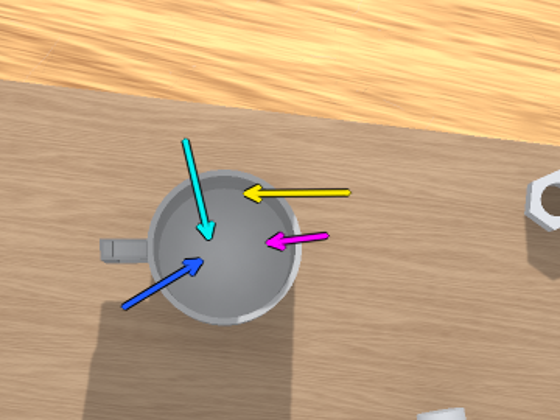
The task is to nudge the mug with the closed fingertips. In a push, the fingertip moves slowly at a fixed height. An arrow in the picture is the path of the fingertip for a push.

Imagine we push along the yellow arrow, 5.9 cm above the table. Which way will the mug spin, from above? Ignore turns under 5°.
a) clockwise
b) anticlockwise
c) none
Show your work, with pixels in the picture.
The push goes from (347, 192) to (246, 193).
In the picture, it goes mostly left.
The center of mass is at (215, 251).
The push's line passes above the center of mass.
Pushing left, above the center of mass, turns it counterclockwise.
Answer: b
